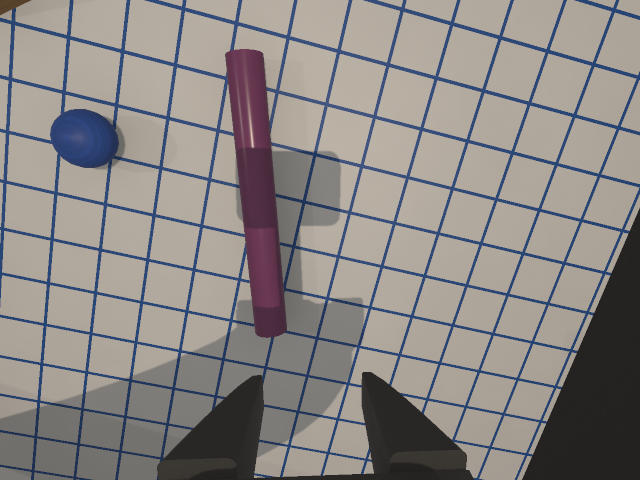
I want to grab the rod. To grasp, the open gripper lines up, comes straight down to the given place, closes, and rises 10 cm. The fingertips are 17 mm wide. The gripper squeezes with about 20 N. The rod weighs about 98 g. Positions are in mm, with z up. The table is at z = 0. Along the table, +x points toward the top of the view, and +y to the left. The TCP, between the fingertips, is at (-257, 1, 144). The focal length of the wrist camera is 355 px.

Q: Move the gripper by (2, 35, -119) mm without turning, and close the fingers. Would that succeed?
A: No.
